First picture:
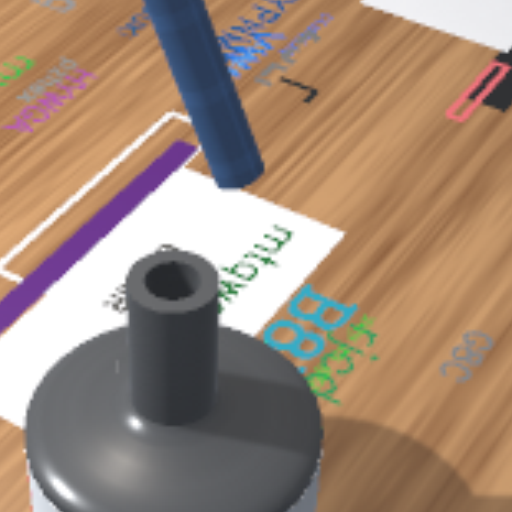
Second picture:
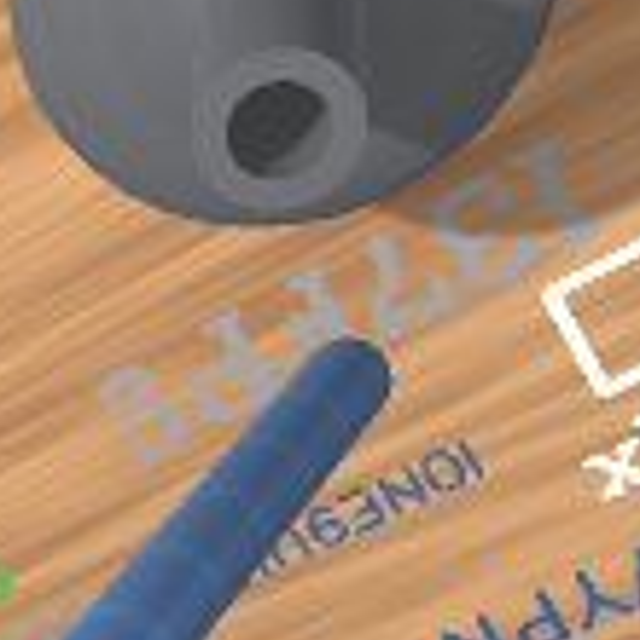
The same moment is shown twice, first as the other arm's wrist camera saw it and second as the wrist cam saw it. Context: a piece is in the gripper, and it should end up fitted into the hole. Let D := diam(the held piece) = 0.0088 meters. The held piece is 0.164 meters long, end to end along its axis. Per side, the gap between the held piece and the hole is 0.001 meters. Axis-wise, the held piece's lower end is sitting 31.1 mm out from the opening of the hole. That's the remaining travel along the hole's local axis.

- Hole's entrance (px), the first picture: (172, 280)
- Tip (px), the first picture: (240, 174)
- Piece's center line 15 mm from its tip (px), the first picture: (211, 101)
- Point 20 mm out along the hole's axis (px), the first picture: (172, 197)
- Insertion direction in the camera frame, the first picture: [0.00, 0.71, 0.70]
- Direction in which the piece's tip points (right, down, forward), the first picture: [0.33, 0.73, 0.60]
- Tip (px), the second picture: (346, 382)
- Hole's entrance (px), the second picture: (278, 131)
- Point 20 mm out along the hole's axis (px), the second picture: (278, 220)
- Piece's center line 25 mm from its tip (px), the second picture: (280, 461)
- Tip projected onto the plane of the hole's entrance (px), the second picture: (341, 233)
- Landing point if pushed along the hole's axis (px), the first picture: (235, 307)
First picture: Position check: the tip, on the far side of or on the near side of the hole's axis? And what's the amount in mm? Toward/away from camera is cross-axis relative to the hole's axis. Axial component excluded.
7.2 mm to the near side
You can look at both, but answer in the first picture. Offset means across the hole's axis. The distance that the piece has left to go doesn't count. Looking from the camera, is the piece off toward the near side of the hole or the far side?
Near side
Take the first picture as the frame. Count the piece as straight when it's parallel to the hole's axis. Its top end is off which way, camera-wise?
Away from the camera.
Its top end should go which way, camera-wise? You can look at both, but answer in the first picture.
Toward the camera.
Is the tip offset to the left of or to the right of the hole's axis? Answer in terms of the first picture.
Right
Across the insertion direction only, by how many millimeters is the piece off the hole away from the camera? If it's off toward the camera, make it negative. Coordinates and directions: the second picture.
+12.3 mm
